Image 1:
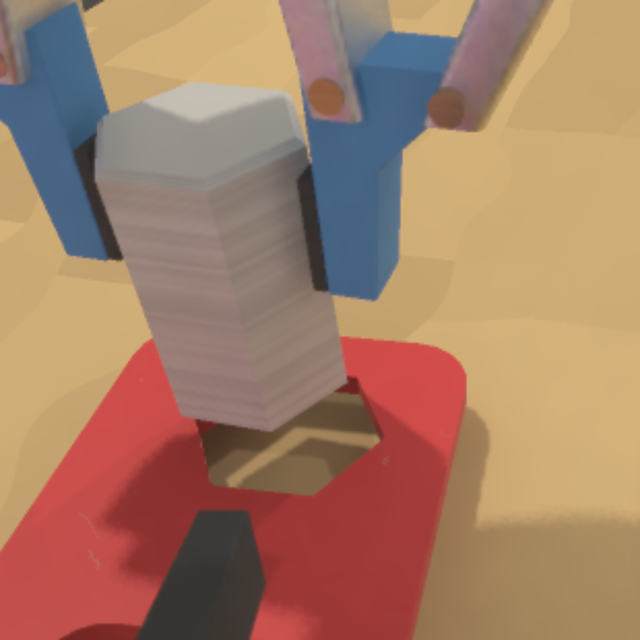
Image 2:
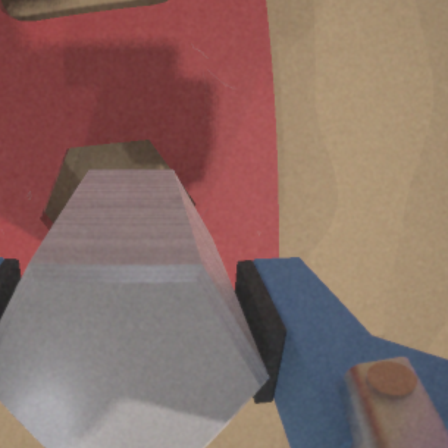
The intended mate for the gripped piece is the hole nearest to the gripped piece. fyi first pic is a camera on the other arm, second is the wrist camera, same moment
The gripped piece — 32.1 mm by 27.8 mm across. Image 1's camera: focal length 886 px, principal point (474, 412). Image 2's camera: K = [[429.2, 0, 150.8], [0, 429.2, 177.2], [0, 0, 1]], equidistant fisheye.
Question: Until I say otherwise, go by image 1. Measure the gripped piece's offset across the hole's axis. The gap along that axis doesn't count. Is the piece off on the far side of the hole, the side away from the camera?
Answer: Yes
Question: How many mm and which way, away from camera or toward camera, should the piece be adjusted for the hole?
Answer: 3.3 mm toward the camera.
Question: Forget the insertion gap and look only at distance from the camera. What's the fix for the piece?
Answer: Move it toward the camera.
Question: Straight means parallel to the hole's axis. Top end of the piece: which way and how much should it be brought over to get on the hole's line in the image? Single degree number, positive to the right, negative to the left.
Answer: 2°
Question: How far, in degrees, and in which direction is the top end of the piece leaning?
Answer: 2° to the left
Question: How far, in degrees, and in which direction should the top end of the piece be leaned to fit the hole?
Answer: 2° to the right
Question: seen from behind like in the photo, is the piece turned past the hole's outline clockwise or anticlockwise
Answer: clockwise
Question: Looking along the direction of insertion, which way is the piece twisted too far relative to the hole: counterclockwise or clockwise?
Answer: clockwise
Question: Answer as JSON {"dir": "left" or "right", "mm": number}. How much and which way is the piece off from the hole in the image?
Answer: {"dir": "left", "mm": 2.5}
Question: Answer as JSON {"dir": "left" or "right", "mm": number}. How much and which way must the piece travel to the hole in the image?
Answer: {"dir": "right", "mm": 2.5}
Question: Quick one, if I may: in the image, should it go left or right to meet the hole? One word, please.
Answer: right
